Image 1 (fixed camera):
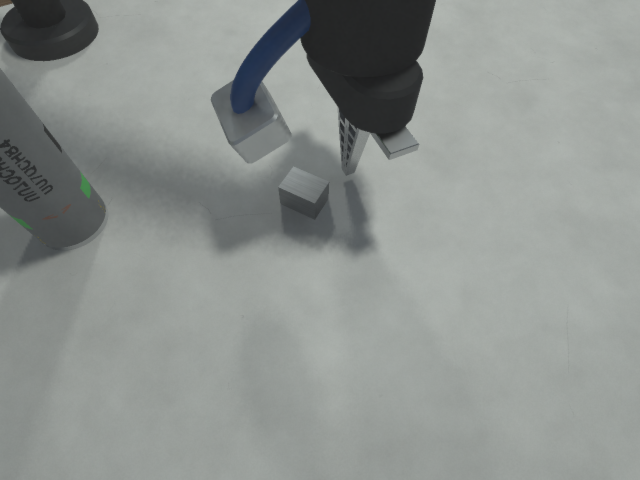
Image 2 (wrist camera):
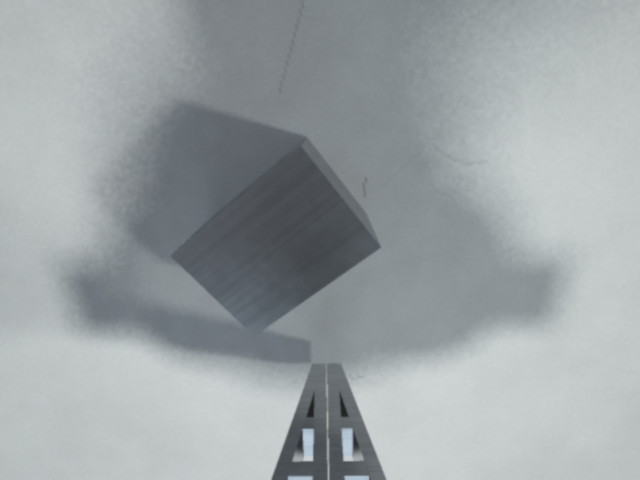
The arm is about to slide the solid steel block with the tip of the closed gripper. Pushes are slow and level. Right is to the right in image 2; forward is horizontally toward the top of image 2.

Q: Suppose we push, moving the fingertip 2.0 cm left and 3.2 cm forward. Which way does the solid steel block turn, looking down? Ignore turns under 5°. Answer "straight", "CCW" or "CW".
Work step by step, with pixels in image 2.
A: The push goes from (326, 374) to (243, 268).
In image 2, it goes mostly up.
The center of mass is at (281, 231). Projected to the push's height, it's at (283, 225).
The push's line passes left of the center of mass.
Pushing up, left of the center of mass, turns it clockwise.
Answer: CW

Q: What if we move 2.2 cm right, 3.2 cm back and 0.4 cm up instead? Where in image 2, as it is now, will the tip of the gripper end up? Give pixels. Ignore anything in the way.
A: (400, 469)

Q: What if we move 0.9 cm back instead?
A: (326, 399)
